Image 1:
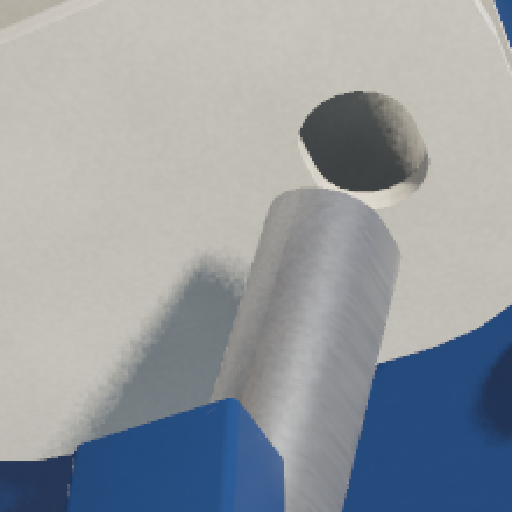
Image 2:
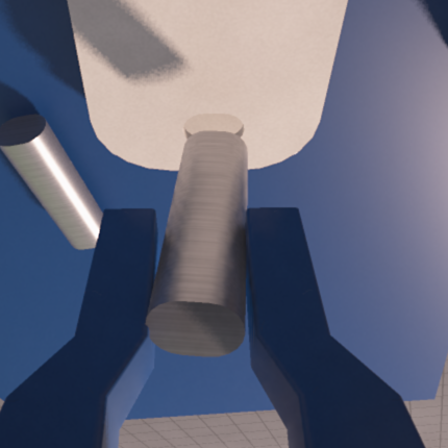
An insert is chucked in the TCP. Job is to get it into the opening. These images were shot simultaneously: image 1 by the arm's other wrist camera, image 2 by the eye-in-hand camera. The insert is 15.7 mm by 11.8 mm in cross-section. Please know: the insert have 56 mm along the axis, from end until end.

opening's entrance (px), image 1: (364, 153)
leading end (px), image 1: (334, 237)
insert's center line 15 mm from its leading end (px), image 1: (300, 366)
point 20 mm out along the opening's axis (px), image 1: (378, 289)
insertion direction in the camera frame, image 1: [0.00, -0.73, 0.68]
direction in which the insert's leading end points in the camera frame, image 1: [0.26, -0.84, 0.48]
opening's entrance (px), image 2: (213, 129)
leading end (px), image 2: (215, 152)
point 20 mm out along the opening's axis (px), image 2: (215, 190)
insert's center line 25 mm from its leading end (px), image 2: (208, 212)
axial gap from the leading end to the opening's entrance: 11.2 mm
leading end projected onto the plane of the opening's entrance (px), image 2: (214, 119)
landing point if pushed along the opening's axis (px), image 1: (329, 164)

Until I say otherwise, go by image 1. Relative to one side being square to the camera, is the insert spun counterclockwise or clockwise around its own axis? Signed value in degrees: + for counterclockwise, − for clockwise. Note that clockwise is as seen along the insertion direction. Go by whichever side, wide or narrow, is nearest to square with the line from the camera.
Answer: 32

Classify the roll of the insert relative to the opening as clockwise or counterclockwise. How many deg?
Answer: 1 degree counterclockwise

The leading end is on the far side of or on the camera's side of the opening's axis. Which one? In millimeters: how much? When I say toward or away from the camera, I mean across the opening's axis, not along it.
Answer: 1.0 mm to the far side

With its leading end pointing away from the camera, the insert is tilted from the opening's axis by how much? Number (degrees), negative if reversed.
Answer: -11

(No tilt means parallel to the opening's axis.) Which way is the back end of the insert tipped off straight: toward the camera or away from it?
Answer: The back end is tipped away from the camera.

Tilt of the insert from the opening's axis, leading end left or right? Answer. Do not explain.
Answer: right

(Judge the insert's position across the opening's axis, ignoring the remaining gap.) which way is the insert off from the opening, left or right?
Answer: left

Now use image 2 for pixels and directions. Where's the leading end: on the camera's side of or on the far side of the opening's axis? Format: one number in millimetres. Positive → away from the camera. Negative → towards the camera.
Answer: -3.8

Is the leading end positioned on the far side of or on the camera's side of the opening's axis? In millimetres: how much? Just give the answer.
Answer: 3.8 mm to the camera's side
